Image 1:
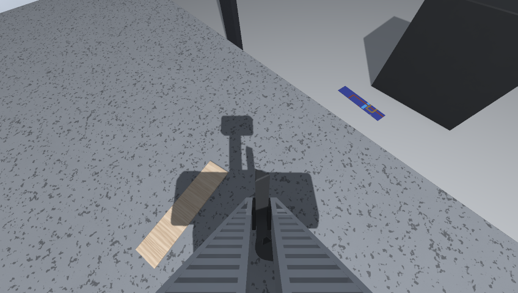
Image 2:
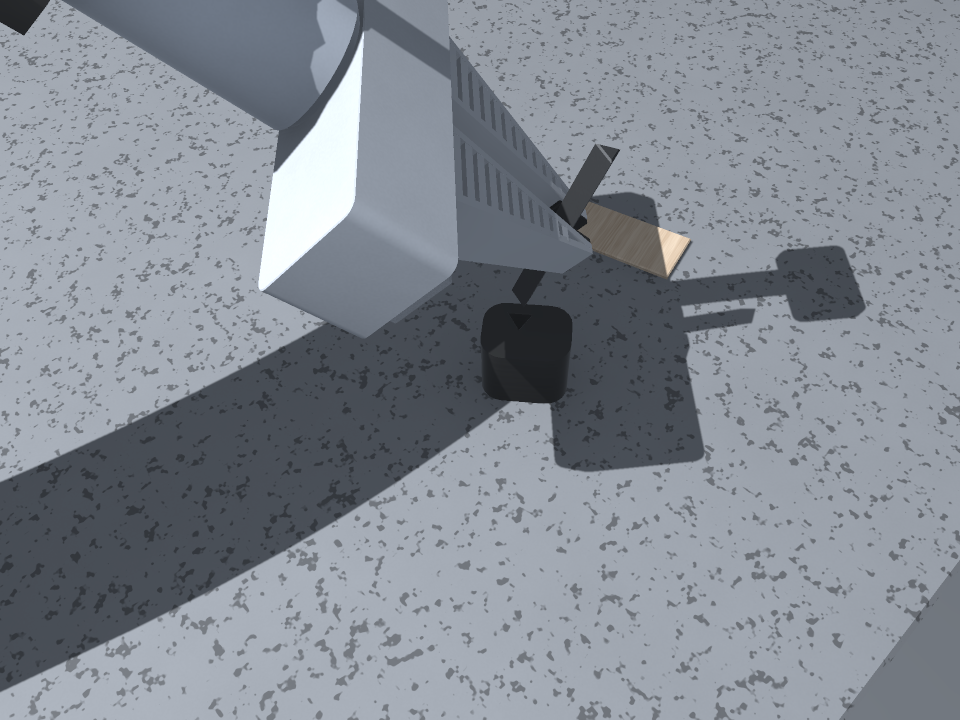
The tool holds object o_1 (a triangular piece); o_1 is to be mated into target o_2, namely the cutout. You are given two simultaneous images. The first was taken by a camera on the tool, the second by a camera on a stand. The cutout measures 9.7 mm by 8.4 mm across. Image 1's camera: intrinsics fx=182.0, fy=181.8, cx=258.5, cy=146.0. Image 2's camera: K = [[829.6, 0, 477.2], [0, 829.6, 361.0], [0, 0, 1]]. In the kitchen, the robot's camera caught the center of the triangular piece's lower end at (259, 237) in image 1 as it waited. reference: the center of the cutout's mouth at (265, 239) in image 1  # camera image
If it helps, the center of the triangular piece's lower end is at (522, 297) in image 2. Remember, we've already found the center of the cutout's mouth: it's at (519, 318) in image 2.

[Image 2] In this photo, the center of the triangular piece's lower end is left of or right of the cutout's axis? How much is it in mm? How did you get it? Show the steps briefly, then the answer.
Leading end at (522, 297), cutout at (519, 318)
Gap along the axis ≈ 7.4 mm
Pushed straight in, it lands at (522, 310)
Its miss has a component of 1.9 px right
Scale that way ≈ 2.49 px/mm
Offset = 1.9 / 2.49 = 0.8 mm
Answer: right, 0.8 mm

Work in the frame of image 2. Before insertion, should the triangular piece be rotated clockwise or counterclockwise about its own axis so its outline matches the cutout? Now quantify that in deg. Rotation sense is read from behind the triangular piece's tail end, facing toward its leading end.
clockwise, 10°

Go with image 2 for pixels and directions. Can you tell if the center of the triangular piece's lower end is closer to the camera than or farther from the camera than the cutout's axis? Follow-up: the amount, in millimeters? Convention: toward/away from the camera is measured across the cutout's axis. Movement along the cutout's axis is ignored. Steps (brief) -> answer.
Leading end at (522, 297), cutout at (519, 318)
Gap along the axis ≈ 7.4 mm
Pushed straight in, it lands at (522, 310)
Its miss has a component of 8.8 px farther from the camera
Scale that way ≈ 1.89 px/mm
Offset = 8.8 / 1.89 = 4.7 mm
Answer: farther, 4.7 mm

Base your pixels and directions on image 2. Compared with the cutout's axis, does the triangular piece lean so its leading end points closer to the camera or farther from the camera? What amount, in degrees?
farther, 1°
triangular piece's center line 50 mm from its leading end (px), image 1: (260, 203)
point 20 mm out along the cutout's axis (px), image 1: (265, 238)
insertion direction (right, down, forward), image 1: [0.05, 0.49, 0.87]
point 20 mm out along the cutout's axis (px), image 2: (520, 285)
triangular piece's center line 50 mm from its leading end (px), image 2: (573, 211)
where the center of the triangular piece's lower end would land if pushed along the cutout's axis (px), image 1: (260, 237)

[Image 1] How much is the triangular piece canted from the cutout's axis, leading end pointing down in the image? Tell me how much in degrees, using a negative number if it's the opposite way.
20
